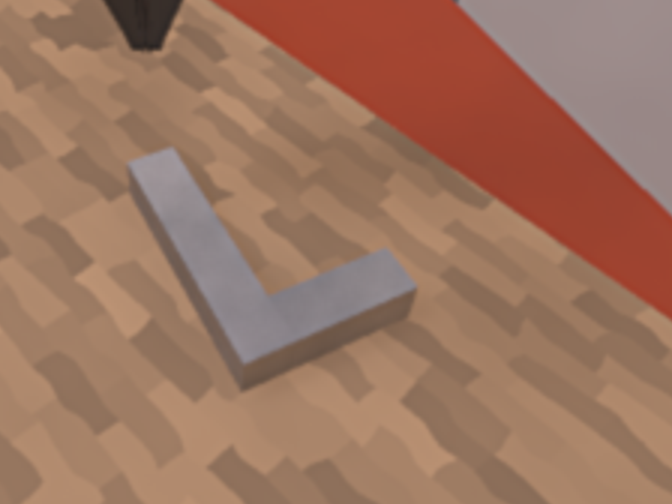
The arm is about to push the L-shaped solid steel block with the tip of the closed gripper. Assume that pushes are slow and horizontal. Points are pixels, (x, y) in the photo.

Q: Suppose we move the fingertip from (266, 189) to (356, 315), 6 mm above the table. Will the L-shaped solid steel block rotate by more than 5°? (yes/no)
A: yes
